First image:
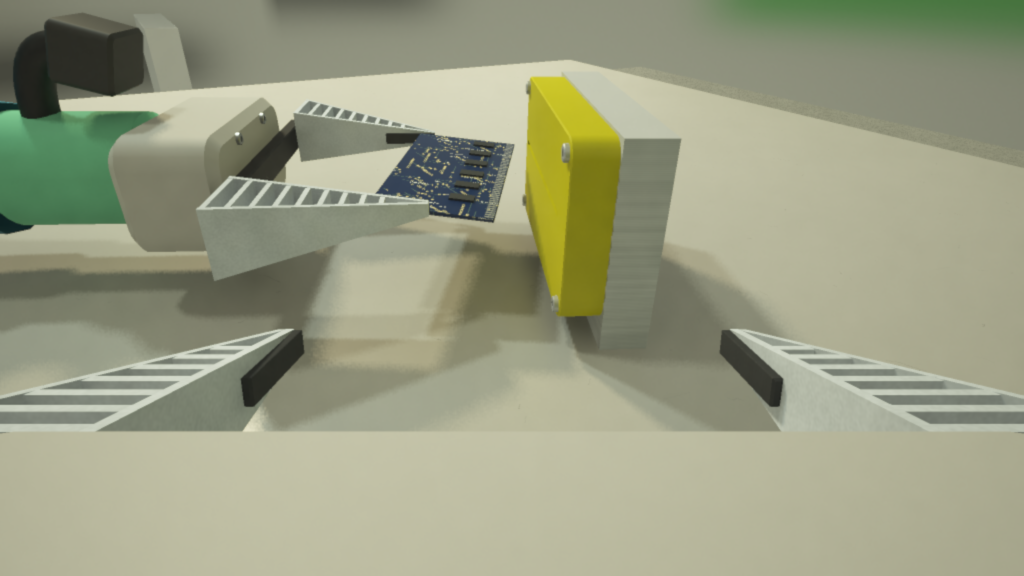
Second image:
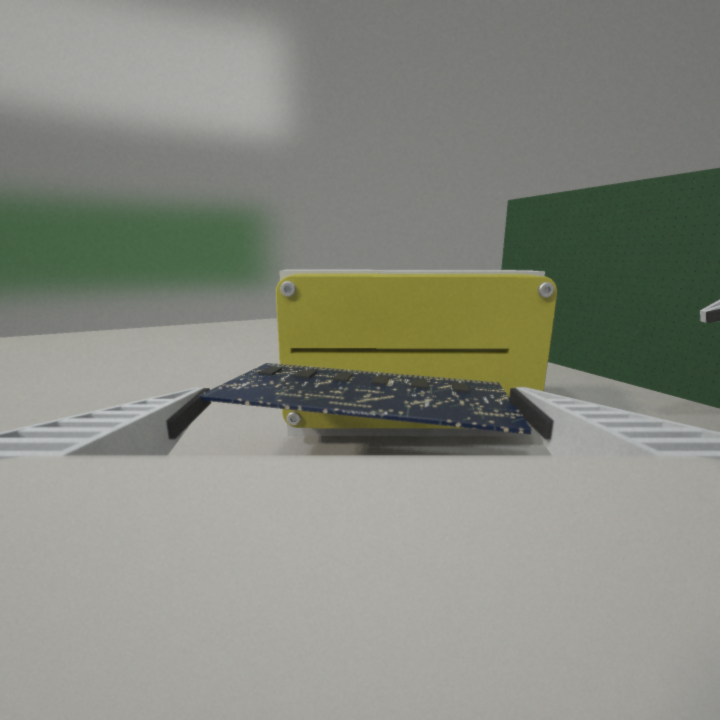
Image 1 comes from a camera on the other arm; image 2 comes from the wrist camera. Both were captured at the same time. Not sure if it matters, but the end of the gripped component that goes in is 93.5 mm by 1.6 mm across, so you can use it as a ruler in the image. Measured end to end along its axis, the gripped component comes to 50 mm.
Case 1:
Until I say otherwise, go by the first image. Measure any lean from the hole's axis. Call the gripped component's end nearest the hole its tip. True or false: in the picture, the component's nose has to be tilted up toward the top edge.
True

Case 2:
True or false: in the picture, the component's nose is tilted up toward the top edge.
False

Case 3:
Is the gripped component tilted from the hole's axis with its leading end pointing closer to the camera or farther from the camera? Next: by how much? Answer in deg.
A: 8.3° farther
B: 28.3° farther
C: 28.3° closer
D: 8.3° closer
D

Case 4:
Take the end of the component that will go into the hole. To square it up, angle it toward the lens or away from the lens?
Away from the lens

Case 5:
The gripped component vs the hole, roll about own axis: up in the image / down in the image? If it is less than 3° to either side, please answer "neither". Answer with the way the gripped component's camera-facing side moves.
neither

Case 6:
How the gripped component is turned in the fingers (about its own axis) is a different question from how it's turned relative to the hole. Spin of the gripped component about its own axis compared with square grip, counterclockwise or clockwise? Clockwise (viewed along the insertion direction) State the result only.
Clockwise

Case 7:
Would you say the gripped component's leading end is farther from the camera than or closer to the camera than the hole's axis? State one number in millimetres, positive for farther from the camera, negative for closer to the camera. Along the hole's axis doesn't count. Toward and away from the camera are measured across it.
+12

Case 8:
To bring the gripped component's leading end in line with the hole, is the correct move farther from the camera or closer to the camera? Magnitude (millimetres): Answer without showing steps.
Closer, 12 mm
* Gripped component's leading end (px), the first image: (505, 177)
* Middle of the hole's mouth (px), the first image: (540, 172)
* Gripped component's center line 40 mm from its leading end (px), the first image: (418, 167)
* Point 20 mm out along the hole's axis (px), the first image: (494, 172)
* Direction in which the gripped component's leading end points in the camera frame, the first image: [0.99, 0.12, -0.03]
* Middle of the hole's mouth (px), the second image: (399, 351)
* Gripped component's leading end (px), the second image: (376, 373)
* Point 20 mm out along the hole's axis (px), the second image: (405, 363)
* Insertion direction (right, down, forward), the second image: [0.00, -0.26, 0.97]
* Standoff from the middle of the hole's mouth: 14 mm
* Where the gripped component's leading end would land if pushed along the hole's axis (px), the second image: (375, 364)
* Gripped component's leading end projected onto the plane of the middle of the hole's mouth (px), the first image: (536, 177)
